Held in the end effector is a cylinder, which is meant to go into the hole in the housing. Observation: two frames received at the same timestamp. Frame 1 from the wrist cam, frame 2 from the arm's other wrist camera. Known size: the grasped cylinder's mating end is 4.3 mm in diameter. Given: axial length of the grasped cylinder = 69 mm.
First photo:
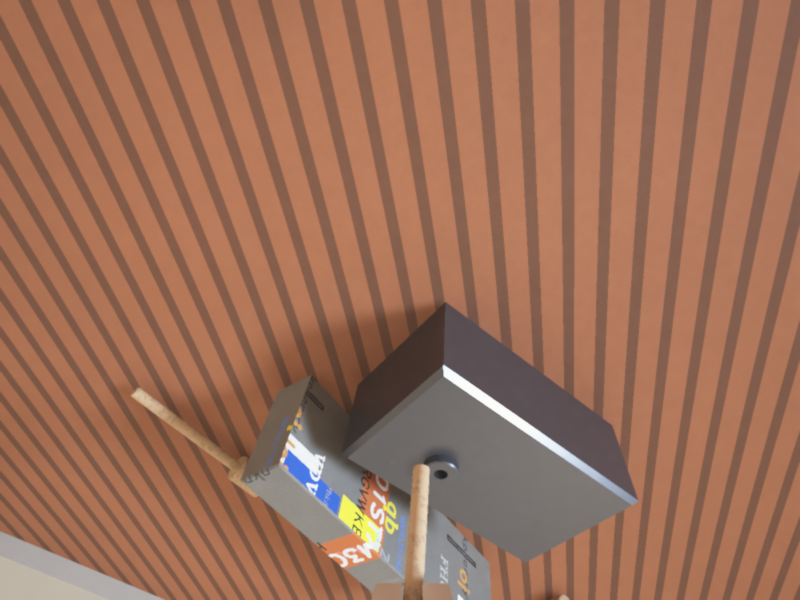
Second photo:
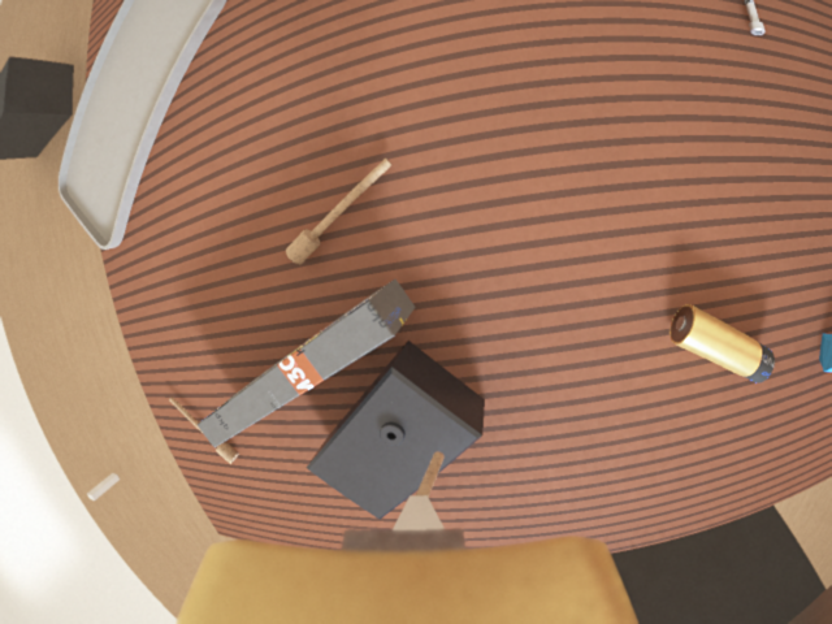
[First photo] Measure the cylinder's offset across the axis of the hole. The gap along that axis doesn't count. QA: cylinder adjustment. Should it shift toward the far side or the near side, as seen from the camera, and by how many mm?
Far side, 25 mm

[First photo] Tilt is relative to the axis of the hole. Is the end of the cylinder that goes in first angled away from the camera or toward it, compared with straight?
toward

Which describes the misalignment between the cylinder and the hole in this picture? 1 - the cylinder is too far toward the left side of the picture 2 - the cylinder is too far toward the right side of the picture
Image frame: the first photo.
1
